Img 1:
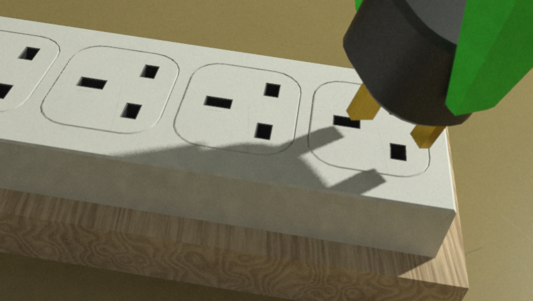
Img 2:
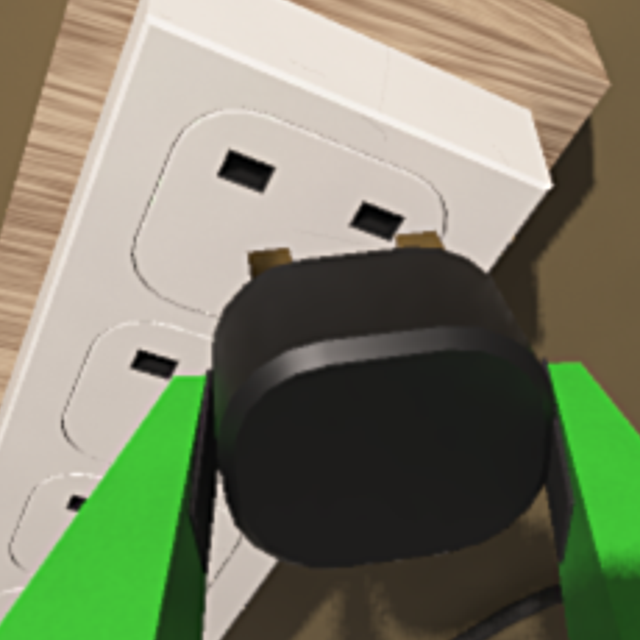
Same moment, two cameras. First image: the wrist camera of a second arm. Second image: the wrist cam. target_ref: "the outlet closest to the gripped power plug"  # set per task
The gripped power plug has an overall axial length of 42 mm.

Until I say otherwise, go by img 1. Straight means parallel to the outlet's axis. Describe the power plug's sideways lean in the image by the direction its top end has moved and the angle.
Right, 14.1°
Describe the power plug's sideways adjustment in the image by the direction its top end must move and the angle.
Left, 14.1°
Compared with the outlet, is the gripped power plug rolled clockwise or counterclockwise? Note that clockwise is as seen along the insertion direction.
counterclockwise
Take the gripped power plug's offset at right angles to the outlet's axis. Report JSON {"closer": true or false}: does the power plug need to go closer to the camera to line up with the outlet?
{"closer": false}
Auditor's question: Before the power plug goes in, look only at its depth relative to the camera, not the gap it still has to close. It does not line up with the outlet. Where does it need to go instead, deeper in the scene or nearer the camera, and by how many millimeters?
Deeper in the scene, 9.2 mm
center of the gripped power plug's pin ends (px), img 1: [378, 116]
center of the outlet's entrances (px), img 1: [368, 125]
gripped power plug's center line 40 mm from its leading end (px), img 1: [447, 9]
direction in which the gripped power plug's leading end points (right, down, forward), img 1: [-0.33, 0.67, 0.67]
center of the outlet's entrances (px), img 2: [288, 243]
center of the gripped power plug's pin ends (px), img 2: [346, 308]
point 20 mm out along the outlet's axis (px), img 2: [289, 327]
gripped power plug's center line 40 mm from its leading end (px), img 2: [390, 457]
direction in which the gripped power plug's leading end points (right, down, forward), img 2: [-0.15, -0.57, 0.81]
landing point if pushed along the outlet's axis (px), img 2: [343, 259]
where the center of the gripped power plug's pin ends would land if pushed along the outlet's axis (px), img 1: [370, 144]
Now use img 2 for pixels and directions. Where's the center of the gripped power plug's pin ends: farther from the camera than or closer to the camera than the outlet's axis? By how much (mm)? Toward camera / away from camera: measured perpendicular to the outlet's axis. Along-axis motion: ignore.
farther, 3.7 mm
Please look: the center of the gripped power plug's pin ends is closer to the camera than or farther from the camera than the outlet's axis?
farther
